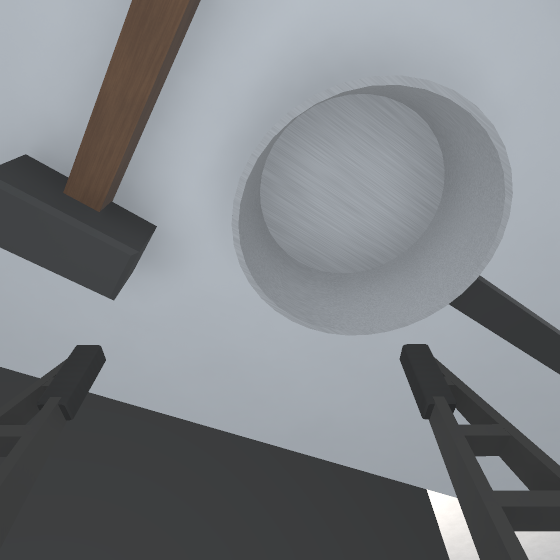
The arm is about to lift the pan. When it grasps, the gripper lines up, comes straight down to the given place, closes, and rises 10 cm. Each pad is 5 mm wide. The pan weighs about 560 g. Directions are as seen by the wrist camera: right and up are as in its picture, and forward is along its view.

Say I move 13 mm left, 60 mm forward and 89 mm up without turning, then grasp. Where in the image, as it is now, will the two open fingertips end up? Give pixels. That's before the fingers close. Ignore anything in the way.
(136, 158) and (337, 158)

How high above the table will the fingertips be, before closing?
38 mm

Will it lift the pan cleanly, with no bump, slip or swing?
No.

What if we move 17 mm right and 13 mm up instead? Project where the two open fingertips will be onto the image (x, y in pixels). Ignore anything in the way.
(151, 315) and (447, 314)

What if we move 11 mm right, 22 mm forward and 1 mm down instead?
(156, 343) and (408, 342)

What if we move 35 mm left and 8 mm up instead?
(5, 329) and (301, 329)

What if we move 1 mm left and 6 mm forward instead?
(108, 349) and (392, 348)
